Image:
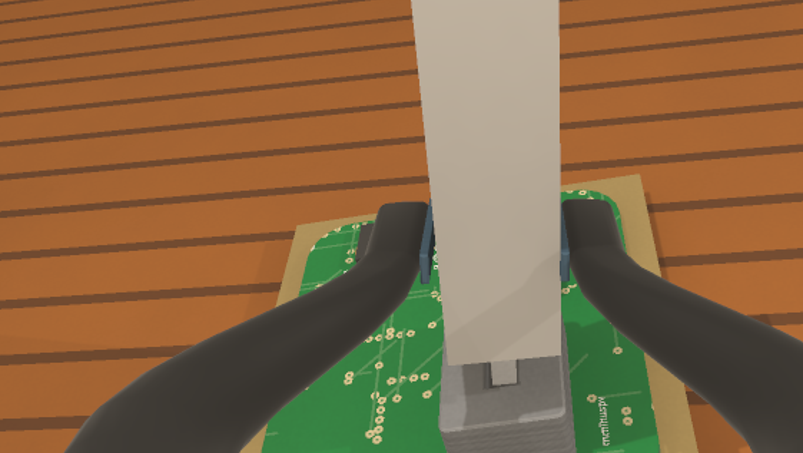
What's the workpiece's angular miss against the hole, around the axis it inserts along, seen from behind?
4 degrees counterclockwise
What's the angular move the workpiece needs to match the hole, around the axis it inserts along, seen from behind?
4 degrees clockwise
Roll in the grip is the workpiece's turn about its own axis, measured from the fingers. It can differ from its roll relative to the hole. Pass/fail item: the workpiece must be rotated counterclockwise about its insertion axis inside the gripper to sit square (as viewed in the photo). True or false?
False
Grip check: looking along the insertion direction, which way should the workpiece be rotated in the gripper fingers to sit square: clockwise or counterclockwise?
Clockwise
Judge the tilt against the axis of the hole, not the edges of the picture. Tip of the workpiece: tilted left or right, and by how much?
Left by 8°
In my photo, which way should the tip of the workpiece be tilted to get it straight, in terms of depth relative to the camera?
Toward the camera
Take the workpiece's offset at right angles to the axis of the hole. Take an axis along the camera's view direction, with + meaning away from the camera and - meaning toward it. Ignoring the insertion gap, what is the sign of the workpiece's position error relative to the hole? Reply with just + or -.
-
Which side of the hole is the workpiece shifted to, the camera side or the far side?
The camera side, 2.9 mm.
